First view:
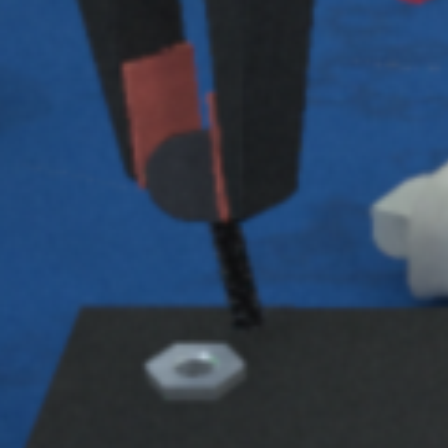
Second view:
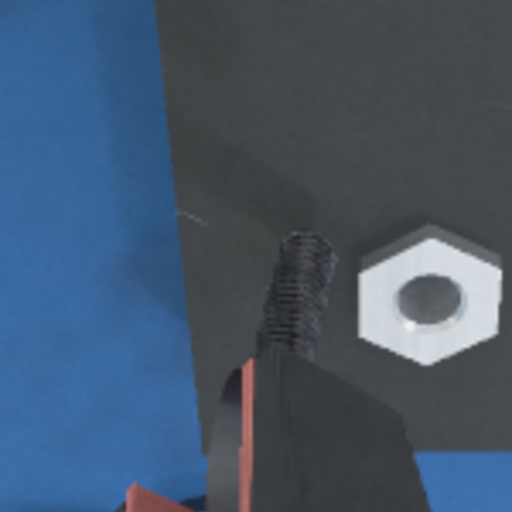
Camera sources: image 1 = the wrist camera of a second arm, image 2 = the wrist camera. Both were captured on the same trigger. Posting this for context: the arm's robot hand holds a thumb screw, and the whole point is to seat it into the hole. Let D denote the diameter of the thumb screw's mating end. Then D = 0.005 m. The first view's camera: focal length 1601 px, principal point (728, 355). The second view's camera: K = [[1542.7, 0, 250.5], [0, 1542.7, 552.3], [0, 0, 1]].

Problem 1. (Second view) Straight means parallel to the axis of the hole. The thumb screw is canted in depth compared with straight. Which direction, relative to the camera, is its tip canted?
Toward the camera
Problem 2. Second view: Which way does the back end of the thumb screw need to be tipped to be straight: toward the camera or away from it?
The back end needs to be tipped toward the camera.
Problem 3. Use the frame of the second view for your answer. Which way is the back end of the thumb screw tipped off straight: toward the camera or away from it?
The back end is tipped away from the camera.
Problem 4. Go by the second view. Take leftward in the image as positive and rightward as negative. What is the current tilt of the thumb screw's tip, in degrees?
-11°
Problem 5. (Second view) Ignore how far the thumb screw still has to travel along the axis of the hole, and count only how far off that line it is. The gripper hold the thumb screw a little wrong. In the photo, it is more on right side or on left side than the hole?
Left side
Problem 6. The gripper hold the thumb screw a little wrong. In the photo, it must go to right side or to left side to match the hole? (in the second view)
Right side
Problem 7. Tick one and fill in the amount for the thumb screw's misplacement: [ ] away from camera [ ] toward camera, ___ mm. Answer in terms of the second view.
Toward camera, 7 mm
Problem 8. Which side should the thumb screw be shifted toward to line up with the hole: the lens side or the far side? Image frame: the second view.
the far side
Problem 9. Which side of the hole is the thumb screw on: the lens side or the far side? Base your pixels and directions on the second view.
the lens side
